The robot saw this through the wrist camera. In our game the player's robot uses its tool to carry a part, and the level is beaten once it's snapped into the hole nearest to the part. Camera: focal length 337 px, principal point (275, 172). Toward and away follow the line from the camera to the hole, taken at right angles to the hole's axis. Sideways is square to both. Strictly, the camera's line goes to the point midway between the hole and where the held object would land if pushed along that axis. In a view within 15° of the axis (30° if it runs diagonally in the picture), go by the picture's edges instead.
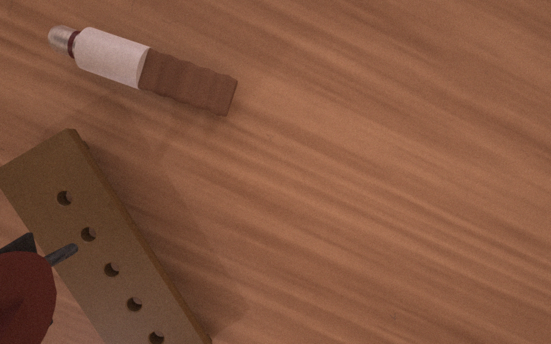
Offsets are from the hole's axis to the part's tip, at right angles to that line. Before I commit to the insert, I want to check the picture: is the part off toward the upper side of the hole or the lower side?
It's off toward the lower side in the picture.
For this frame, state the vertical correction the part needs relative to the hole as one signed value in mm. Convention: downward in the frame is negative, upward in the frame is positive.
+1 mm
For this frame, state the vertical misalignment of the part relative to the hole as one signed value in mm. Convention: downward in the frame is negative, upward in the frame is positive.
-1 mm
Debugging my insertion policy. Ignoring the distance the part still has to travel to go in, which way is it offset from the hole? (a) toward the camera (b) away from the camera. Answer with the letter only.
a
